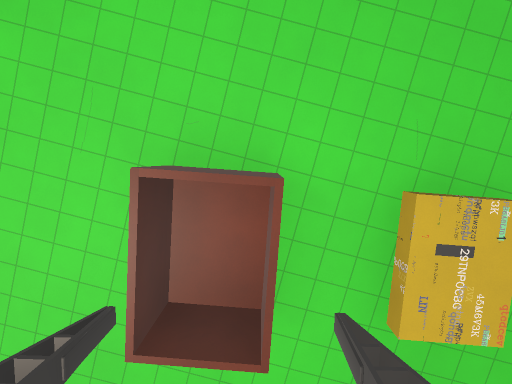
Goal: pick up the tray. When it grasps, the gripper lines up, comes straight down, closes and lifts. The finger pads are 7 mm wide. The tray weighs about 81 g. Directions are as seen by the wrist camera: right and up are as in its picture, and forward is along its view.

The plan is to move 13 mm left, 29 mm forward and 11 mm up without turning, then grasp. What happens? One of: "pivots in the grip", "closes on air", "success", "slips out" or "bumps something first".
success

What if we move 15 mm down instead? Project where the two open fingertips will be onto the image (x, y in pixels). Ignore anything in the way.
(116, 354) and (334, 361)

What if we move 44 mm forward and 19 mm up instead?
(154, 245) and (312, 249)

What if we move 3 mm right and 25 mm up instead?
(122, 250) and (341, 256)

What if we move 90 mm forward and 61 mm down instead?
(176, 351) and (300, 354)
